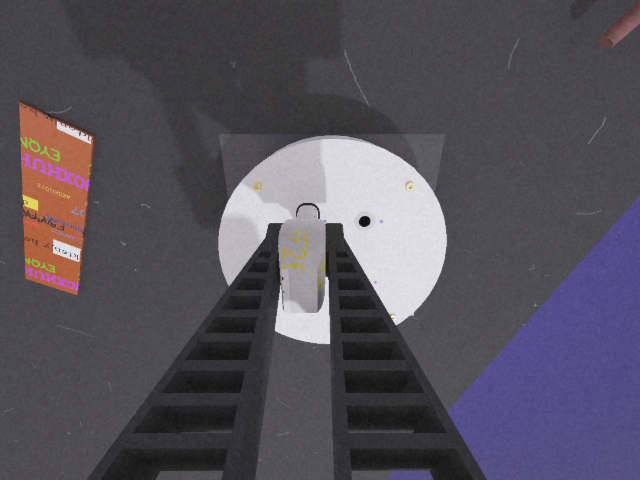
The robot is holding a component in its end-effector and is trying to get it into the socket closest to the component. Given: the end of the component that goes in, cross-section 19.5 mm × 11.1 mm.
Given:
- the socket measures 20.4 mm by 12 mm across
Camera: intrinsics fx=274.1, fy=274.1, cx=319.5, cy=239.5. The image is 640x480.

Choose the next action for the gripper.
It's lined up and straight, so guide it straight in.

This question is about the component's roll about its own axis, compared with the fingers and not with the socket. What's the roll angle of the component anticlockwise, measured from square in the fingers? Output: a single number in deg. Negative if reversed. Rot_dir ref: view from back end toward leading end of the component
0

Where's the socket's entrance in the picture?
[308, 221]

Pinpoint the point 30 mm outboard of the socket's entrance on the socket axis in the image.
[305, 243]

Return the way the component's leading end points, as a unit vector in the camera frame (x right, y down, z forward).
[0.00, -0.41, 0.91]

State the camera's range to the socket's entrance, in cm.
15.5 cm

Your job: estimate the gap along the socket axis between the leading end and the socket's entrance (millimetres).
0

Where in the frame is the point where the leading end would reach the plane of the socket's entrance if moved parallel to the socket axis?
[308, 221]
